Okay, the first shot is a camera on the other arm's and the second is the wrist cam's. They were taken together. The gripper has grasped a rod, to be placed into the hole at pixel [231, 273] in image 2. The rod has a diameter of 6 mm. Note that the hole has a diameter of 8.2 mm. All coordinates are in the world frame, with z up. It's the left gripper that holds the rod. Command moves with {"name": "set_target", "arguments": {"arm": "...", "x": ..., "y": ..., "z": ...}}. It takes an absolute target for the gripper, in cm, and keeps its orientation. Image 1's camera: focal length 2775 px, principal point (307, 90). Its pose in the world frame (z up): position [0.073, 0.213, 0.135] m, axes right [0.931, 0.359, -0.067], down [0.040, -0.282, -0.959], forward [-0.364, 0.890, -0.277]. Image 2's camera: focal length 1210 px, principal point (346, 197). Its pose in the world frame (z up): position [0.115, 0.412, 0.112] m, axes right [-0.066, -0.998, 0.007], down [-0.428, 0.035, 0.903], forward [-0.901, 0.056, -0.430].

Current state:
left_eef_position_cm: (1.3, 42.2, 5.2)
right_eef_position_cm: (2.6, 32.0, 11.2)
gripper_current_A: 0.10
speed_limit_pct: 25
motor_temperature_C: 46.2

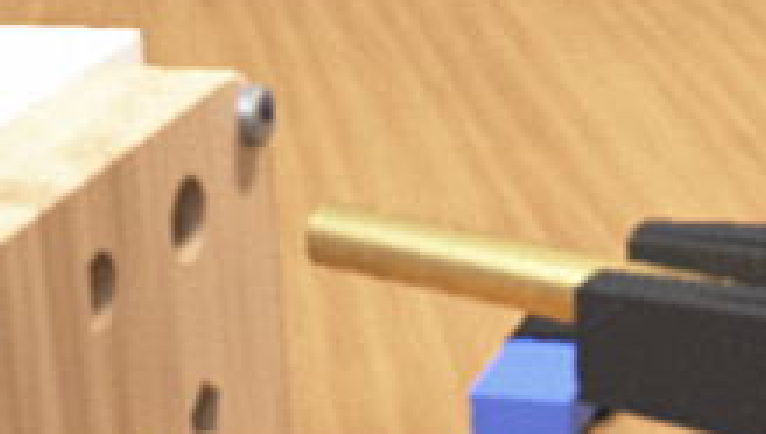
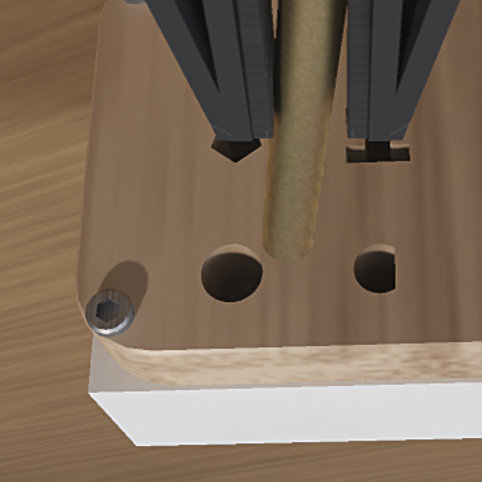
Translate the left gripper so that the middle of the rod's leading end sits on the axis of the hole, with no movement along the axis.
{"name": "set_target", "arguments": {"arm": "left", "x": 1.3, "y": 43.1, "z": 4.9}}
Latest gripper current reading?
0.10 A
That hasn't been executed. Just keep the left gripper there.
{"name": "set_target", "arguments": {"arm": "left", "x": 1.3, "y": 42.2, "z": 5.2}}
